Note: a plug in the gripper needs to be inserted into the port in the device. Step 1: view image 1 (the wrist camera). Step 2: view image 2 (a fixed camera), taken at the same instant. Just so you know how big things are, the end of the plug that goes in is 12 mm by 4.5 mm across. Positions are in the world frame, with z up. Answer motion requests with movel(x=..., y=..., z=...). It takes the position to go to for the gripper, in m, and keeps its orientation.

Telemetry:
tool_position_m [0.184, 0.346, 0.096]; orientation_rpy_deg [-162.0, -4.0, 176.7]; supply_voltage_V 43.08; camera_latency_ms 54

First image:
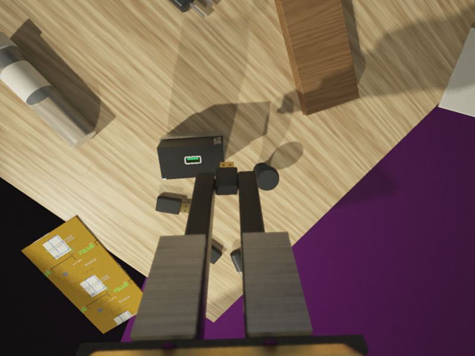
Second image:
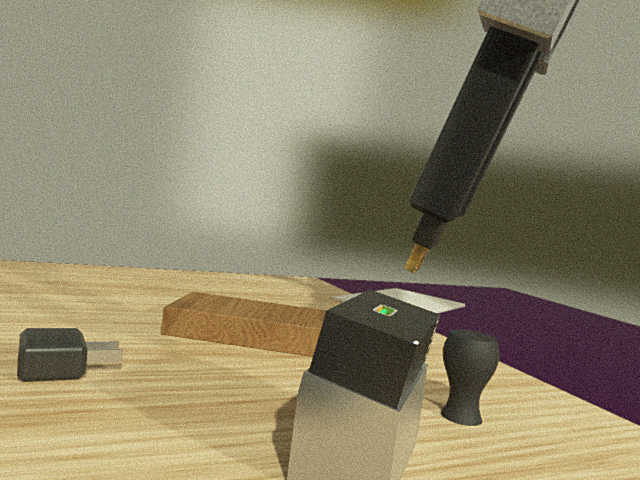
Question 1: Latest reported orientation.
[-162.0, -4.0, 176.7]
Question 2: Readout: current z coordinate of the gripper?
0.096 m
